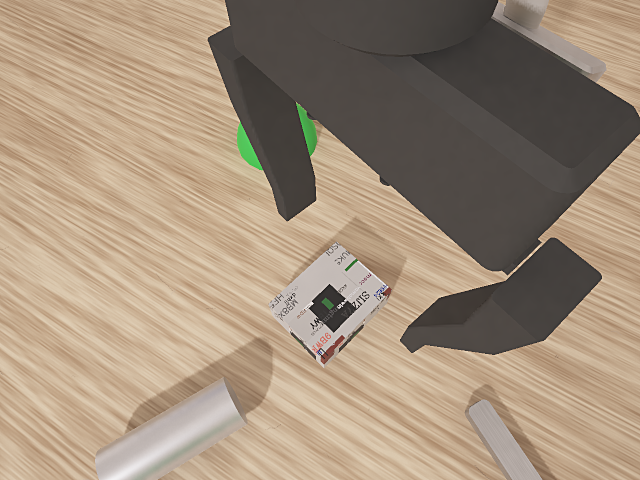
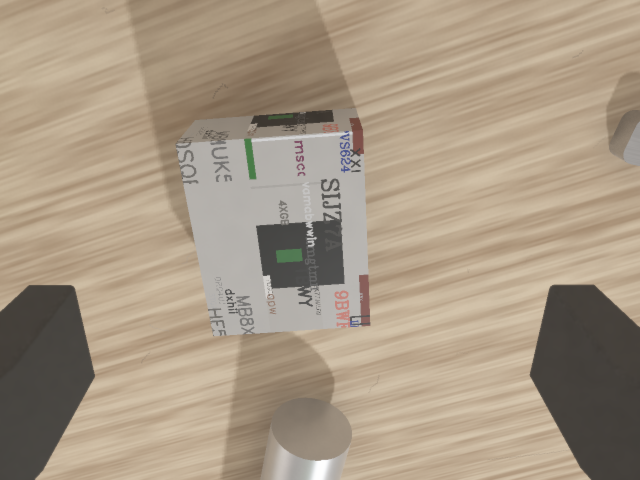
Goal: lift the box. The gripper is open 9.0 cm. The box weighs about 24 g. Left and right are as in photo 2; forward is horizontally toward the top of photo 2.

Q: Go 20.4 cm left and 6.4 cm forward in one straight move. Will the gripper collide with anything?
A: No
